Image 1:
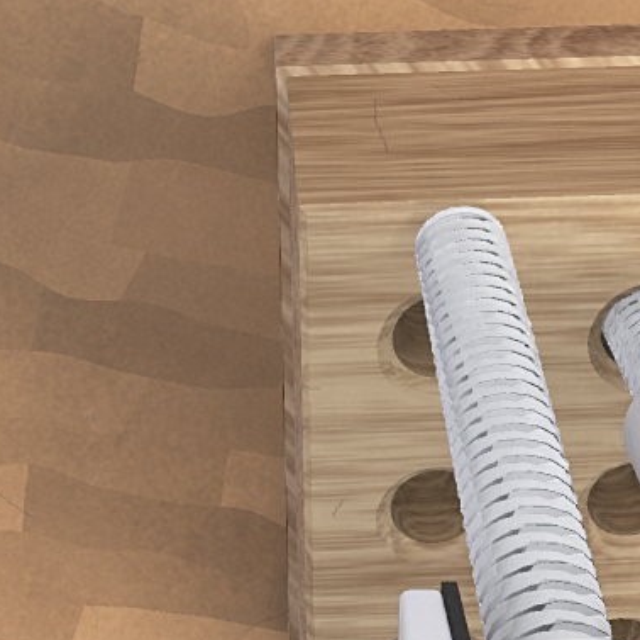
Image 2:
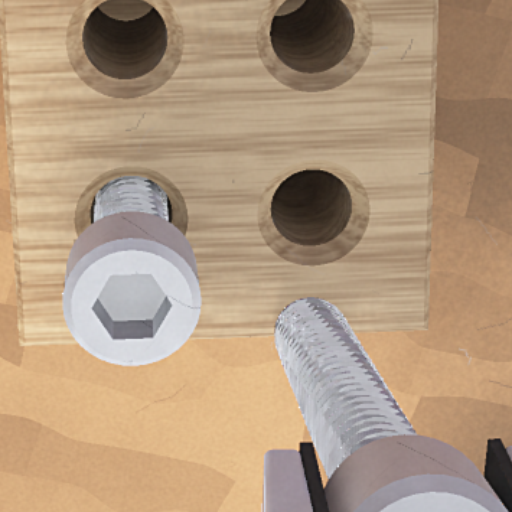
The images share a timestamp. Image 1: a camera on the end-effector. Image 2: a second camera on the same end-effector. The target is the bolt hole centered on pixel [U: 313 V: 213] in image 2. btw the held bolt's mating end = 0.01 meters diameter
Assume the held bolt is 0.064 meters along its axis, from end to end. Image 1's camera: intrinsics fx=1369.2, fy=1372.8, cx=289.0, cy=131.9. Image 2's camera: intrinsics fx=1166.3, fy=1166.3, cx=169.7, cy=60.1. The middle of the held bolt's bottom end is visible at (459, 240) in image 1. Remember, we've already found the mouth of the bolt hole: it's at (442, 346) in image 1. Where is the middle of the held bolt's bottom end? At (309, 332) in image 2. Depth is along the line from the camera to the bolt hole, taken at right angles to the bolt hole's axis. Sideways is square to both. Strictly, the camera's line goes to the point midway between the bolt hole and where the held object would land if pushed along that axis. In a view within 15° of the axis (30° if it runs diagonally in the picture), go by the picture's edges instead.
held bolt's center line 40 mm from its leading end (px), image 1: (526, 540)
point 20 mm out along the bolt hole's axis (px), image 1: (469, 454)
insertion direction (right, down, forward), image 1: [-0.03, -0.40, 0.92]
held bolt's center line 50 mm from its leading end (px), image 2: (392, 496)
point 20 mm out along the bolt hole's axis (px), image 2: (340, 277)
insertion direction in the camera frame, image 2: [-0.03, -0.24, 0.97]
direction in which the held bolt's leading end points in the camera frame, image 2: [-0.03, -0.07, 1.00]
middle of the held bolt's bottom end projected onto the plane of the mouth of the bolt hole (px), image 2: (305, 320)
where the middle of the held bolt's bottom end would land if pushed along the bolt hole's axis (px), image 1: (454, 225)
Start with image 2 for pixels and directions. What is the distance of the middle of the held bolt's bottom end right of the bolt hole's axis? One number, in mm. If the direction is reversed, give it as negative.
-6
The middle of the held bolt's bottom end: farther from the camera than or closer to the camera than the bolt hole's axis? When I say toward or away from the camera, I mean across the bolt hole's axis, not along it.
farther
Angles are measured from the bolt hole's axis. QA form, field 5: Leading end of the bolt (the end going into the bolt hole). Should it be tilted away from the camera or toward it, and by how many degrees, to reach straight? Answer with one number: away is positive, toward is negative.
-9.7°
